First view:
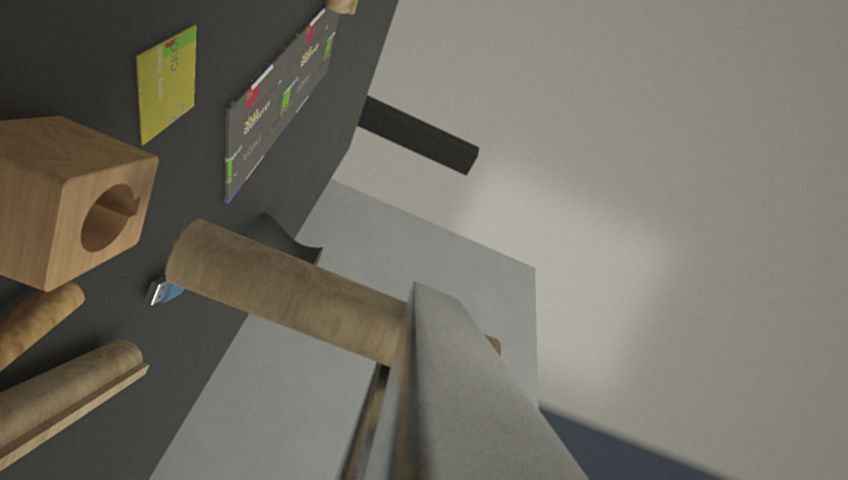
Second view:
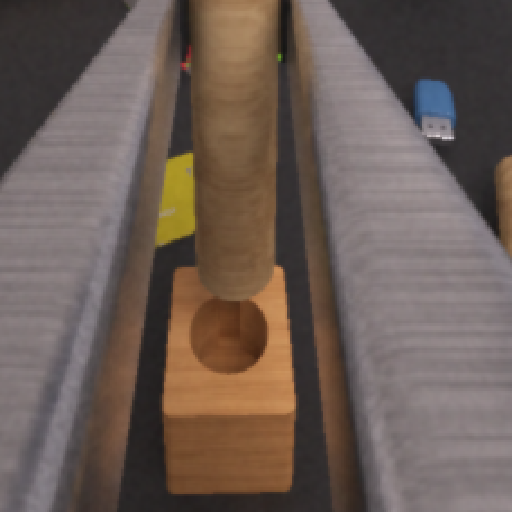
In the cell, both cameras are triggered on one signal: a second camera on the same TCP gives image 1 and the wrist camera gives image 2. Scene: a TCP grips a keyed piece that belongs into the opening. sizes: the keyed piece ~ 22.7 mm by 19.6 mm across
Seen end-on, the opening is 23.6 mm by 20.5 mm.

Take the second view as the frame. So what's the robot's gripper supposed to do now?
Move the keyed piece 1.7 mm left and 2.0 mm closer to the camera. Then slide it straight in.
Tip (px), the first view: (183, 249)
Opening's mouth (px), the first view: (108, 218)
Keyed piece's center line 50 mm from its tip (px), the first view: (347, 314)
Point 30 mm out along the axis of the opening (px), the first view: (215, 260)
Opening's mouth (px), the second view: (229, 331)
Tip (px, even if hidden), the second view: (235, 266)
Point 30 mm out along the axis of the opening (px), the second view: (228, 242)
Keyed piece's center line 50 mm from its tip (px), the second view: (234, 100)
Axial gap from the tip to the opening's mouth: 20.0 mm
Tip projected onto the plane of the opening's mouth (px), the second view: (235, 323)
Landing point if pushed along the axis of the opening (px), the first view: (112, 221)
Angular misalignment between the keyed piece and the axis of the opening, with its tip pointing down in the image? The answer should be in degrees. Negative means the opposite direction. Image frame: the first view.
0
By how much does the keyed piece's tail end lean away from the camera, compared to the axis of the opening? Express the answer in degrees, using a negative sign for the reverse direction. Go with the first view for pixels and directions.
0
